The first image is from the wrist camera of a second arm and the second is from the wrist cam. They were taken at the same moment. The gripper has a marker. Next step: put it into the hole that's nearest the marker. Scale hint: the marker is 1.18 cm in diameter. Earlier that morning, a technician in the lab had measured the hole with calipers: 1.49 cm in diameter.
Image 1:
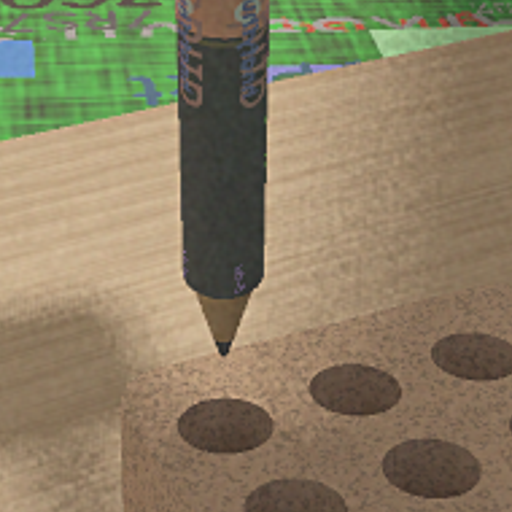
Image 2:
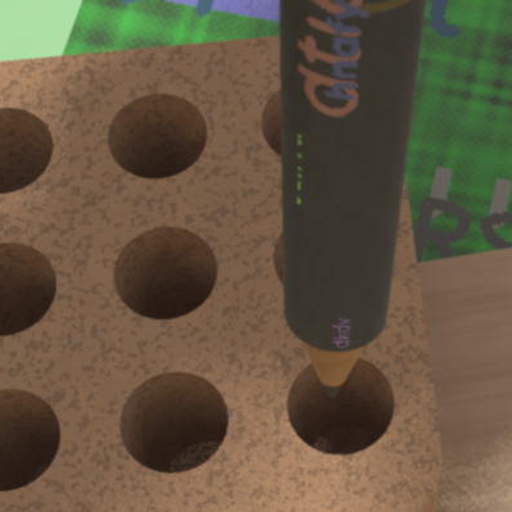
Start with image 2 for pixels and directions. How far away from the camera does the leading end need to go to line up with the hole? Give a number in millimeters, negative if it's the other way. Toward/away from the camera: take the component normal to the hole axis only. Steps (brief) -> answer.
Image 2: leading end at (331, 394), hole at (340, 404)
Image 1: leading end at (223, 354), hole at (225, 425)
Let g be the gap along the axis, d the offset away from image 2's camera, and s the offset to the right in image 2
s ≈ -1.0 mm
In image 2 it looks 1.4 mm out along the axis: 0.37 g + 0.93 d + 0.01 s = 1.4
In image 1 it looks 10.7 mm out along the axis: 0.81 g - 0.51 d - 0.27 s = 10.7
Solving: g = 11.1 mm, d = -2.9 mm
=> 2.9
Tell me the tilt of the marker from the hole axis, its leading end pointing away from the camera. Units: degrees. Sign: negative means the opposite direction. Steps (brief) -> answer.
Leading end at (331, 394)
50 mm back along its center line: (348, 68)
If it were straight, that would be at (296, 163)
The difference has a component of 97.3 px away from the camera
At about 10.22 px/mm, that's 97.3 / 10.22 = 9.5 mm
Its tail end leans asin(9.5 / 50) = 11° that way, so its leading end points toward the camera
=> -11
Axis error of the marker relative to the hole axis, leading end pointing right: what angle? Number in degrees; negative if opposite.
-6
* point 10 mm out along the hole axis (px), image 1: (226, 371)
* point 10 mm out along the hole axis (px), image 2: (336, 375)
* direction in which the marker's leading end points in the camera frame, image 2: [-0.09, 0.48, 0.88]
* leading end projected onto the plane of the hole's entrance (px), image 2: (335, 424)
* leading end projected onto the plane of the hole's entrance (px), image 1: (223, 414)
